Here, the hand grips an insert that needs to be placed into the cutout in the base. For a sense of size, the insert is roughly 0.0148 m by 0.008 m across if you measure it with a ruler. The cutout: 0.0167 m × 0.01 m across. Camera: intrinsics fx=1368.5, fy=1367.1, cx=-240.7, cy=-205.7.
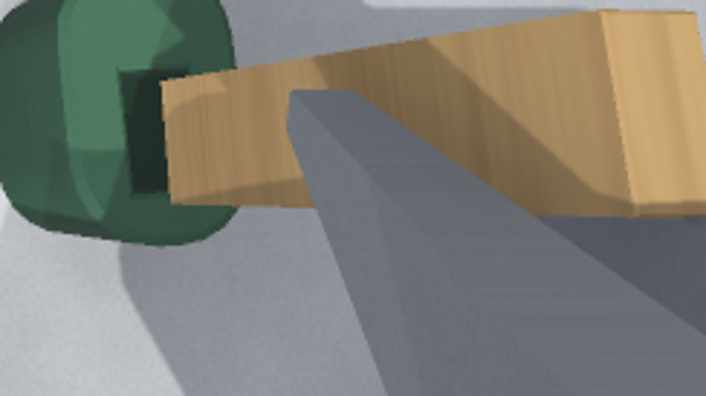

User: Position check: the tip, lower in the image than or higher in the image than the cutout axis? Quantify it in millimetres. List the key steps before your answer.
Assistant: Tip at (195, 142), cutout at (163, 129)
Gap along the axis ≈ 19.9 mm
Pushed straight in, it lands at (141, 145)
Its miss has a component of 14.1 px toward the bottom of the picture
Scale that way ≈ 7.48 px/mm
Offset = 14.1 / 7.48 = 1.9 mm
Answer: Lower, 1.9 mm
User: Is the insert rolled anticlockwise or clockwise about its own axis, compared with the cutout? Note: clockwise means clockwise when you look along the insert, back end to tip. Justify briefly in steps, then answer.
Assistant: Across its tip, its midline runs from (189, 81) to (200, 204)
Matched to the cutout, that would run from (187, 81) to (202, 203)
So it's rolled about 2° clockwise
Answer: Clockwise
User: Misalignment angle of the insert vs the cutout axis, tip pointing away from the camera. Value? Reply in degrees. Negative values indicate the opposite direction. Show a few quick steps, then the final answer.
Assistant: If it were straight, the insert would be seen about 21° from end-on
It's seen about 26° from end-on
Its back end leans 26 - 21 = 5° further from the camera, so its tip points nearer to the camera
Answer: -5
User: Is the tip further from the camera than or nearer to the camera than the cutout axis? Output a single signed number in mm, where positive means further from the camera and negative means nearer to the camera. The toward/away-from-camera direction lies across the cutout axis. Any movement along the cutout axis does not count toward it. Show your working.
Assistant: Tip at (195, 142), cutout at (163, 129)
Gap along the axis ≈ 19.9 mm
Pushed straight in, it lands at (141, 145)
Its miss has a component of 23.3 px nearer to the camera
Scale that way ≈ 7.02 px/mm
Offset = 23.3 / 7.02 = 3.3 mm
Answer: -3.3
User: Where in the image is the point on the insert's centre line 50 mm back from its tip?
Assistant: (452, 125)
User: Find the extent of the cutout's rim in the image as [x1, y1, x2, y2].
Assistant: [121, 67, 205, 194]
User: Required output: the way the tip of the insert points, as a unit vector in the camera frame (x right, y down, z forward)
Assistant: [-0.16, 0.27, 0.95]
